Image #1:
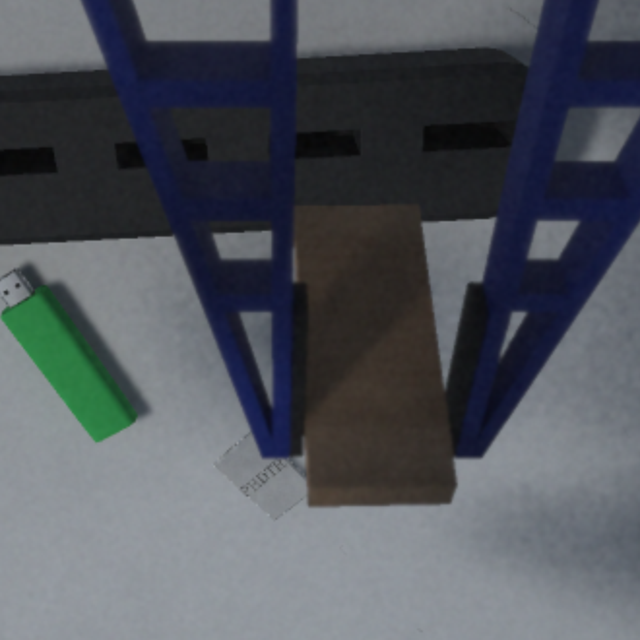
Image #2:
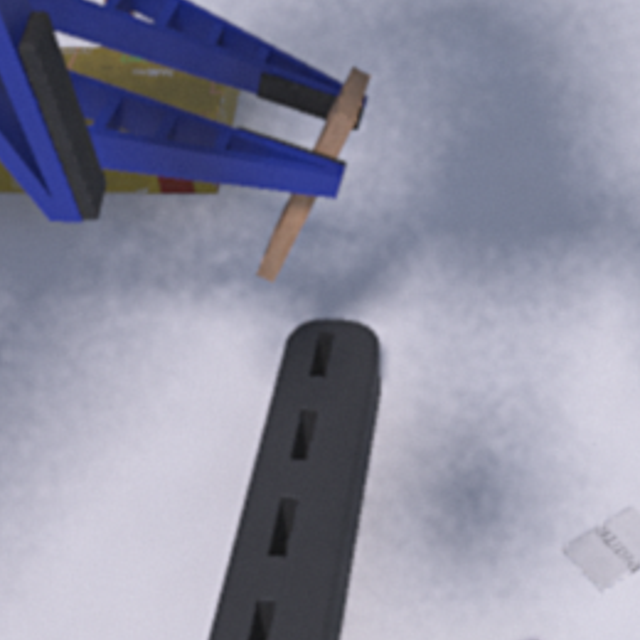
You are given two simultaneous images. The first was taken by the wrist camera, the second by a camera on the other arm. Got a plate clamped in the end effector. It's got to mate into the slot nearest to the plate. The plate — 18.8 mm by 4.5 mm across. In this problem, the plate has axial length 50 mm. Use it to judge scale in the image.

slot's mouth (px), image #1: (315, 145)
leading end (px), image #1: (355, 216)
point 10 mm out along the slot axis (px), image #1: (317, 156)
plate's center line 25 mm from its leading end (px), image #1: (367, 345)
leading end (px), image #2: (273, 254)
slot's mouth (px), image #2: (304, 433)
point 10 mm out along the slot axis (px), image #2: (301, 410)
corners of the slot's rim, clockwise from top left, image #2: (301, 408), (317, 409), (306, 460), (289, 458)
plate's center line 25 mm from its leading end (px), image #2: (310, 180)
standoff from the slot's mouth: 63.1 mm
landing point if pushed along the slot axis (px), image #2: (295, 424)
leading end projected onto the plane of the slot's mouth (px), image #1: (329, 128)
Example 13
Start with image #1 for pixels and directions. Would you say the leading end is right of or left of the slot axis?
right
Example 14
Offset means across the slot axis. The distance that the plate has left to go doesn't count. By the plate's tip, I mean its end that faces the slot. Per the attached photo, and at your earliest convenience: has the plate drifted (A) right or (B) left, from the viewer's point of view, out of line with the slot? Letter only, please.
A
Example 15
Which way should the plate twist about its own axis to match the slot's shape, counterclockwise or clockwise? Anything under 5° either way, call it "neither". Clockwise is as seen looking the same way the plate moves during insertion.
neither
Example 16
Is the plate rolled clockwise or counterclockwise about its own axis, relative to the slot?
clockwise
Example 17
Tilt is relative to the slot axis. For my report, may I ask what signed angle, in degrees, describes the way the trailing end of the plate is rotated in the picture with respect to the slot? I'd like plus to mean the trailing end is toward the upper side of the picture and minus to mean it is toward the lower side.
-26°
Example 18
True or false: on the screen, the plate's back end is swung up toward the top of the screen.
False
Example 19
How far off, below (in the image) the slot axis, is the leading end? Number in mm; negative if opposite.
-3.1
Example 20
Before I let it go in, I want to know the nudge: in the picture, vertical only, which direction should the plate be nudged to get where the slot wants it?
Down
